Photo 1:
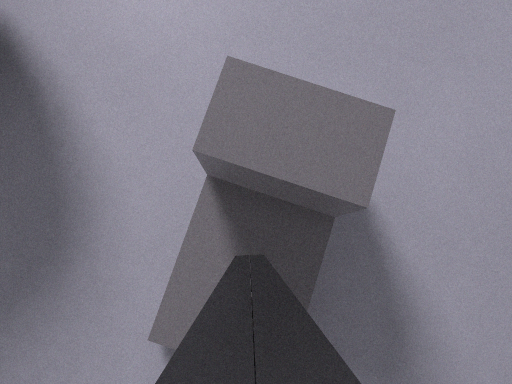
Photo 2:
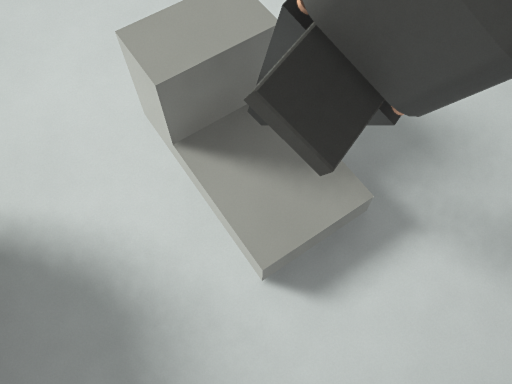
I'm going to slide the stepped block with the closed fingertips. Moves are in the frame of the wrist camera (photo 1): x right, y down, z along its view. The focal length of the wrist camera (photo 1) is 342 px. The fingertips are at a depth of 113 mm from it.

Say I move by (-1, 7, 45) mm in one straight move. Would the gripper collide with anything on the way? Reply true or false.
true

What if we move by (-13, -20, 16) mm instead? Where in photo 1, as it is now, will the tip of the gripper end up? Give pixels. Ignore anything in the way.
(217, 201)
